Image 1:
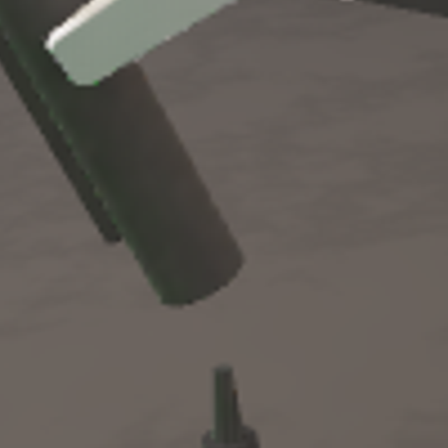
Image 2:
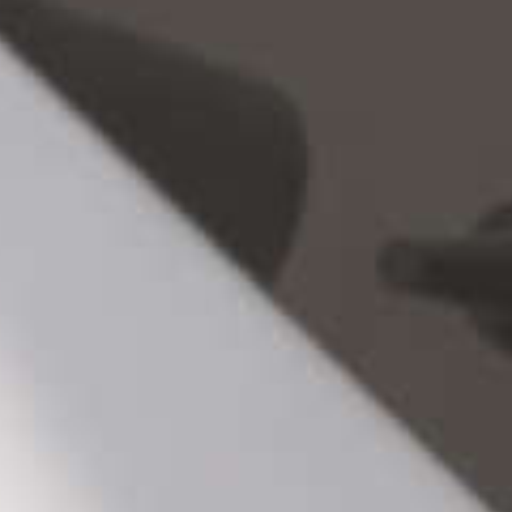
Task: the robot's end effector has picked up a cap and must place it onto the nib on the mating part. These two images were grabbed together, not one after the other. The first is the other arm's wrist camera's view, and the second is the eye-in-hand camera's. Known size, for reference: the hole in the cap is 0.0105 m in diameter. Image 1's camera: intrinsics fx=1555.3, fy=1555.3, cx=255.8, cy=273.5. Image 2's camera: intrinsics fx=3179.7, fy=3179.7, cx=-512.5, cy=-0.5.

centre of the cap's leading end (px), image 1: (202, 278)
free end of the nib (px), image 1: (222, 369)
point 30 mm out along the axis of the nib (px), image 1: (201, 172)
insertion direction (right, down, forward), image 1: [0.09, 0.94, 0.34]
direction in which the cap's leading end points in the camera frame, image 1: [0.44, 0.80, 0.41]
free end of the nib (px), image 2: (399, 265)
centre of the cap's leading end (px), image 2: (221, 214)
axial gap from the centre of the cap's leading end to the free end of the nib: 14 mm
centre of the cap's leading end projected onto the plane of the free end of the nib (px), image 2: (397, 232)
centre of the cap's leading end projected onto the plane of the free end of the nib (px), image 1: (212, 367)
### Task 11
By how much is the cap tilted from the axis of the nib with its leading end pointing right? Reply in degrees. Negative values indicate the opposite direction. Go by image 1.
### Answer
21
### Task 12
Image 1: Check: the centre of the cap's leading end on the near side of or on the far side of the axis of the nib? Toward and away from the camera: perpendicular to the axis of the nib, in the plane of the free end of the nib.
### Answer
far side
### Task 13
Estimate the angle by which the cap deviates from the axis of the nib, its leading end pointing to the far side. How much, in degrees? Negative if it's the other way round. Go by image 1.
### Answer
5
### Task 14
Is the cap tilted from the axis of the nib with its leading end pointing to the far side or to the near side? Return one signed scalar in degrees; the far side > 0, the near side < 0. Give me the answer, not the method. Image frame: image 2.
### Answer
-18
